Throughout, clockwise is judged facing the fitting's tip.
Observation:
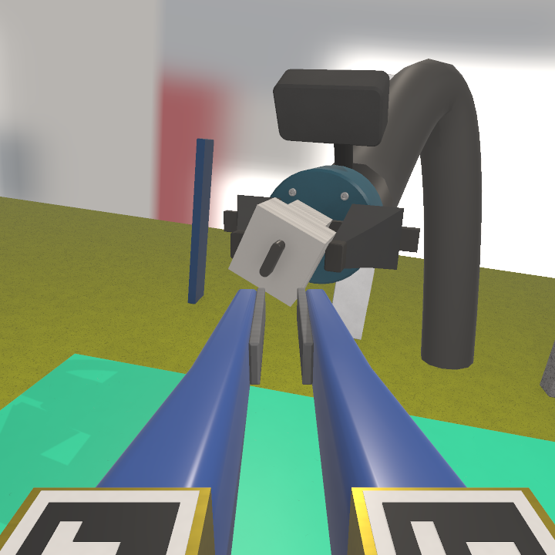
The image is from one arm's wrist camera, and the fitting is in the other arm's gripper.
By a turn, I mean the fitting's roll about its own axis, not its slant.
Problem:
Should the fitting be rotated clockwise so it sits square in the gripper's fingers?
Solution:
No
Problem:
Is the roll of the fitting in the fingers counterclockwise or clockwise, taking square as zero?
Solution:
Clockwise
